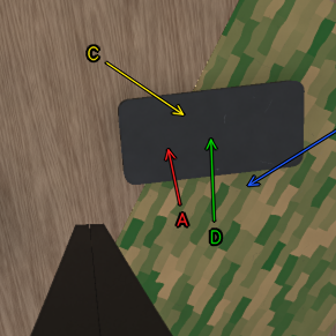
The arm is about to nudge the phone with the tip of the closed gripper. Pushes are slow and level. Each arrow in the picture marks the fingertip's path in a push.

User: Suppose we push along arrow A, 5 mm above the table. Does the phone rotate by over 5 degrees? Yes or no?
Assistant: Yes

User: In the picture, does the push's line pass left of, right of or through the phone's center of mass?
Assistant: Left of it

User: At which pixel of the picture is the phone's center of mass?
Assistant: (210, 133)

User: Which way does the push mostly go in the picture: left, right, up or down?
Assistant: up

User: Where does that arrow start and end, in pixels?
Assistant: From (179, 204) to (168, 149)
